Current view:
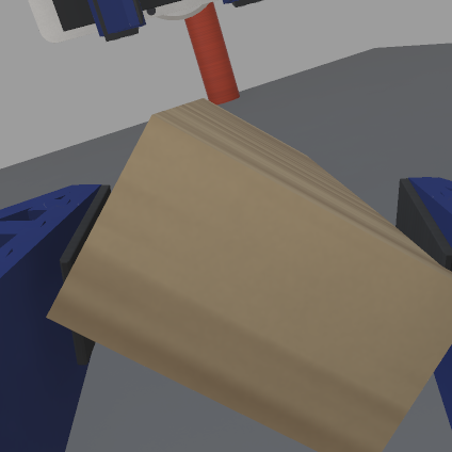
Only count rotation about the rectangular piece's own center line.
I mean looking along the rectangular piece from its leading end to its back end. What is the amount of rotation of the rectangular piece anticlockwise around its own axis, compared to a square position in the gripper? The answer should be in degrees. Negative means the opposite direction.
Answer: 30

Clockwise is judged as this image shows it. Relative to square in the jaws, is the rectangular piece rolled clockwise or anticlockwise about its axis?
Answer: Clockwise

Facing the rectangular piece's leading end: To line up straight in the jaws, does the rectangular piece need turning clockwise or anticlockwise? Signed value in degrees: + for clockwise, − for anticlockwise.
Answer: 30
